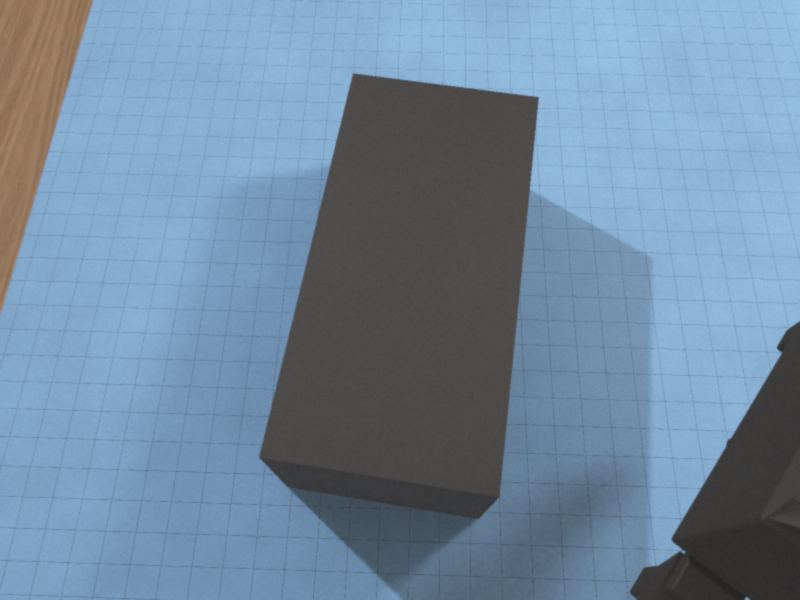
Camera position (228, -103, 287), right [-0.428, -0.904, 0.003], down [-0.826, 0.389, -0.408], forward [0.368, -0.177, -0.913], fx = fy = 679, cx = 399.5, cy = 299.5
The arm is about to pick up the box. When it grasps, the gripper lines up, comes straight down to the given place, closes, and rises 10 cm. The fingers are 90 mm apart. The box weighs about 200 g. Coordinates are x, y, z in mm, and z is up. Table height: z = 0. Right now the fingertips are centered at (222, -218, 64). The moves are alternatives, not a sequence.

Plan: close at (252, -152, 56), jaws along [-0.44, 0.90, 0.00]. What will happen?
It slips out as the fingers close.

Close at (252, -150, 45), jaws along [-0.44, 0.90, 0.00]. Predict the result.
It slips out as the fingers close.

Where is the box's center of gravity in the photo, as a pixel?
(414, 290)
